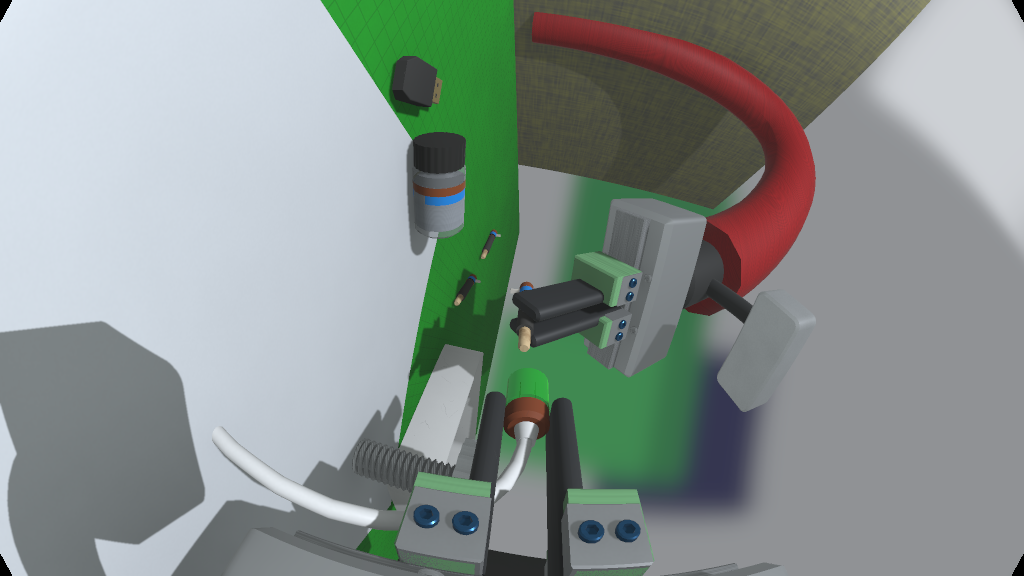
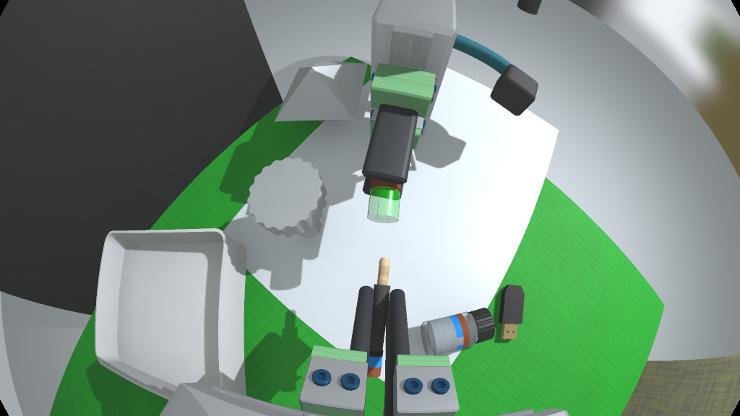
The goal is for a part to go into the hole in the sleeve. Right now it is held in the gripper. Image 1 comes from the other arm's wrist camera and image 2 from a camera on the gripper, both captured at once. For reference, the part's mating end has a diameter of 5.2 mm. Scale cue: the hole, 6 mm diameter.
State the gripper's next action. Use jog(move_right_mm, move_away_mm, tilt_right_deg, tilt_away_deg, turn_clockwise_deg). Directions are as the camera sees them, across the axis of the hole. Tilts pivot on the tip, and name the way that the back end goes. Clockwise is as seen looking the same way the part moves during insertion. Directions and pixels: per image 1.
jog(2.1, 3.2, 0, 0, 0)
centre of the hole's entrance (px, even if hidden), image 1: (527,383)
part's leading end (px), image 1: (524,348)
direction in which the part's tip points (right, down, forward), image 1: [-0.05, 0.43, -0.90]
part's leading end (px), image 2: (385,258)
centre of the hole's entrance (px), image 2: (382,219)
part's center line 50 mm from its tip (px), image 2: (374,357)
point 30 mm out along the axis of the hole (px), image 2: (376,279)
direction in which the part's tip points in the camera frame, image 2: [0.11, -0.95, 0.30]
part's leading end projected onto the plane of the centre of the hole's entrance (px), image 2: (388,220)
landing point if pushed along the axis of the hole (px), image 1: (522,377)
